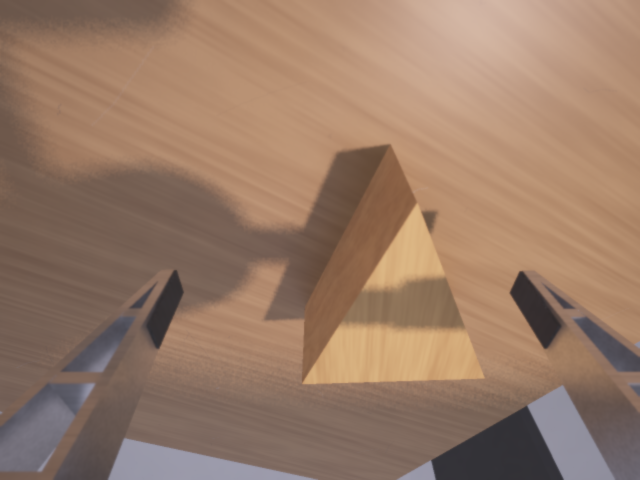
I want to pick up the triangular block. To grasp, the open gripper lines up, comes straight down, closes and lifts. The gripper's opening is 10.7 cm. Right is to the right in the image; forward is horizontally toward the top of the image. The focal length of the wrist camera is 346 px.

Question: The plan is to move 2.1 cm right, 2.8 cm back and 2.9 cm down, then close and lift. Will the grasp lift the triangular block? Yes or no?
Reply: Yes

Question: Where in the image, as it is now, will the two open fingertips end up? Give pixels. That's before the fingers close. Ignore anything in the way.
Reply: (265, 281) and (510, 282)

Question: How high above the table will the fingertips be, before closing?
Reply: 1.5 cm

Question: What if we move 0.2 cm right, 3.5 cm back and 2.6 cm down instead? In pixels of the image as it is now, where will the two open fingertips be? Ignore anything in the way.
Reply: (222, 298) and (464, 298)

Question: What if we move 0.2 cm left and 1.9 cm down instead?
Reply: (192, 245) and (485, 246)

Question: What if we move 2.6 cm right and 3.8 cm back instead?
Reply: (271, 352) and (548, 352)
